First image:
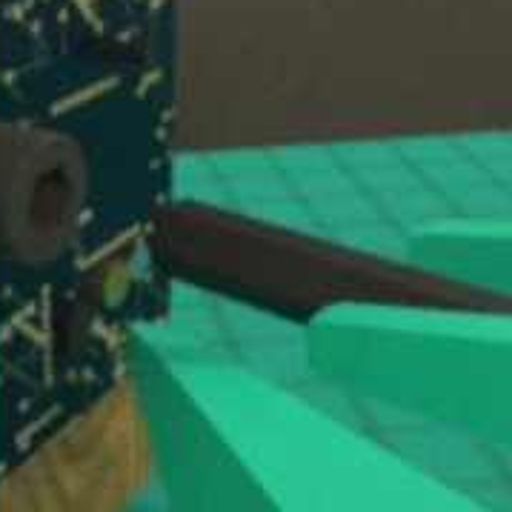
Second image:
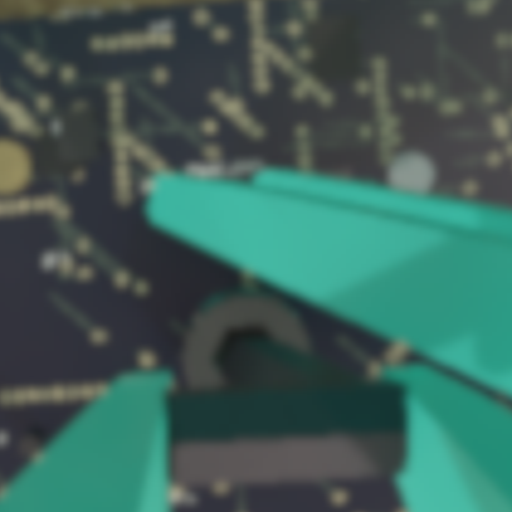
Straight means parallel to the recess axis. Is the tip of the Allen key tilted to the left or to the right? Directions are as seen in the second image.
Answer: The tip is tilted to the left.

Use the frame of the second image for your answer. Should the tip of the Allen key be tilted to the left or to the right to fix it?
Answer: The tip should be tilted to the right.
